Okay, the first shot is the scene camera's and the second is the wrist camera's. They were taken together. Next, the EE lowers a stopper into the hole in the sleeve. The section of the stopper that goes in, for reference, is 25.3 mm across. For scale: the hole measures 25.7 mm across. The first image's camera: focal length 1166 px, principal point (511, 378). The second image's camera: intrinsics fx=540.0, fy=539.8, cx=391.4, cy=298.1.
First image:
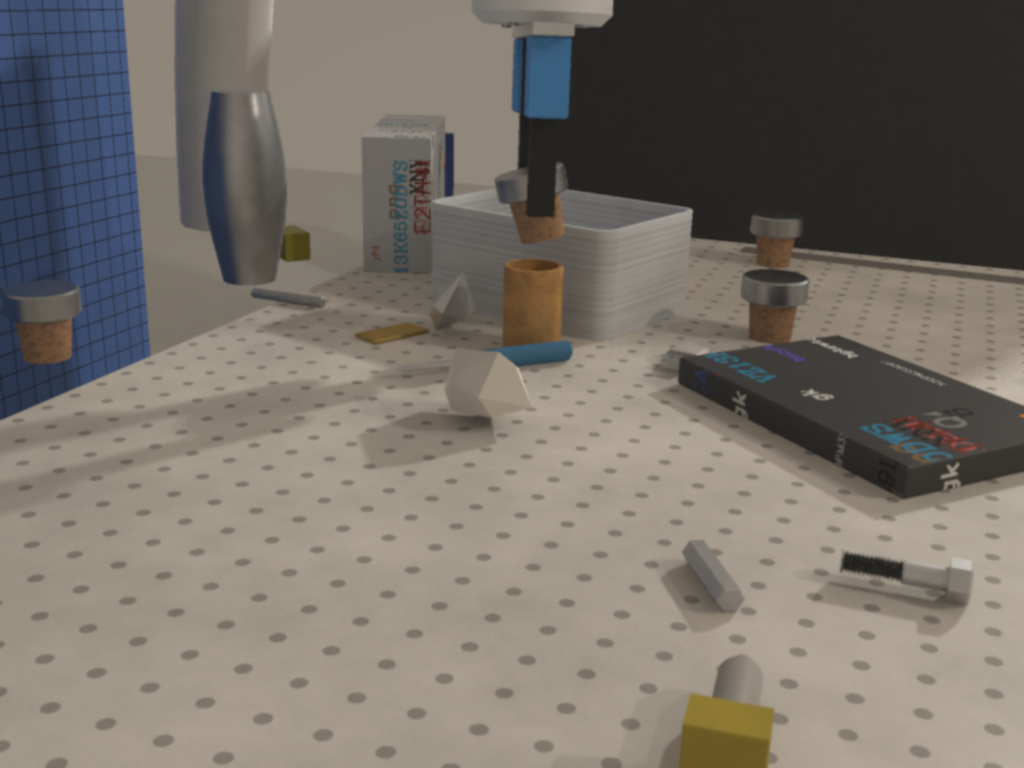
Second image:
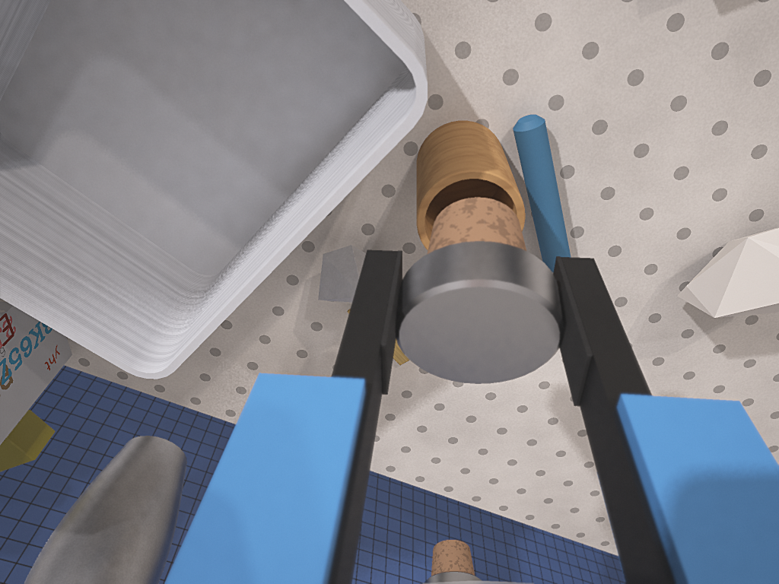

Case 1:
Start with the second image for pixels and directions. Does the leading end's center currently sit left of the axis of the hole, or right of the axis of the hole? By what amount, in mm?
0.9 mm right

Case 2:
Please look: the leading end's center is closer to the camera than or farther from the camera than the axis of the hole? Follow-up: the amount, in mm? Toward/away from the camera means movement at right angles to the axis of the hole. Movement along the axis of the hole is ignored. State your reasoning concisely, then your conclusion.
The second image: leading end at (476, 232), hole at (470, 222)
The first image: leading end at (542, 237), hole at (533, 265)
Let g be the gap along the axis, d the offset away from the second image's camera, and s the offset to the right in the second image
s ≈ 0.9 mm
In the second image it looks 2.8 mm out along the axis: 0.46 g + 0.89 d - 0.01 s = 2.8
In the first image it looks 13.8 mm out along the axis: 0.97 g - 0.08 d - 0.21 s = 13.8
Solving: g = 14.1 mm, d = -4.1 mm
=> 4.1 mm closer

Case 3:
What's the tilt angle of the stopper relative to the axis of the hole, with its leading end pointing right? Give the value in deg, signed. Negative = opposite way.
6

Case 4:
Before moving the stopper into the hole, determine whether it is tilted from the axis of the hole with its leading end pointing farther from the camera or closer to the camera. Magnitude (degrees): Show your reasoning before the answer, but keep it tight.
If it were straight, the stopper would be seen about 28° from end-on
It's seen about 41° from end-on
Its rear end leans 41 - 28 = 13° farther from the camera, so its leading end points closer to the camera
=> 13° closer
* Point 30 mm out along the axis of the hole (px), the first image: (535, 206)
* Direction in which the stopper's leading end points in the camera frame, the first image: [0.22, 0.94, 0.28]
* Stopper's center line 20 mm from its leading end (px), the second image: (476, 290)
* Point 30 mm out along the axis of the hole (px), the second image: (481, 280)
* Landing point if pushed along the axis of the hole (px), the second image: (471, 208)
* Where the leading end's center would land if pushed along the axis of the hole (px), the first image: (542, 265)

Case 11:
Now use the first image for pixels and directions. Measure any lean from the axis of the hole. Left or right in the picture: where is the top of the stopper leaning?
Left

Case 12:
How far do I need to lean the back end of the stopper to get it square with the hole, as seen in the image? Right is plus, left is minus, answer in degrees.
14°

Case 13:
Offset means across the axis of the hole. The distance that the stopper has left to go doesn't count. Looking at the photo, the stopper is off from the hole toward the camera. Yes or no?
No

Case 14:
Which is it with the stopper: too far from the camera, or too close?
Too far from the camera, 0.6 mm.
